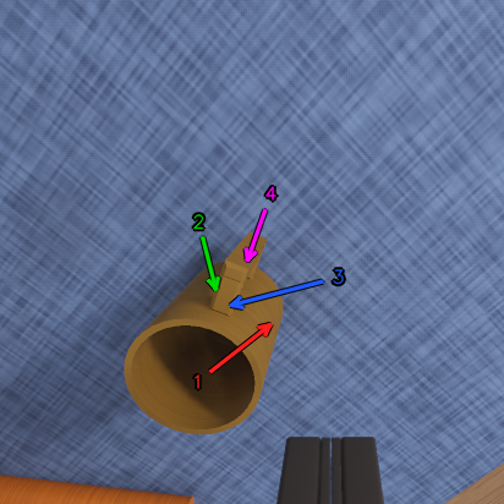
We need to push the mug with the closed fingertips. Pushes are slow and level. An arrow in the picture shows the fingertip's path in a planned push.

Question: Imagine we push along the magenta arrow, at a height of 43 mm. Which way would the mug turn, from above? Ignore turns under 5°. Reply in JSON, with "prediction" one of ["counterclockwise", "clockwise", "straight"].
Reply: {"prediction": "straight"}
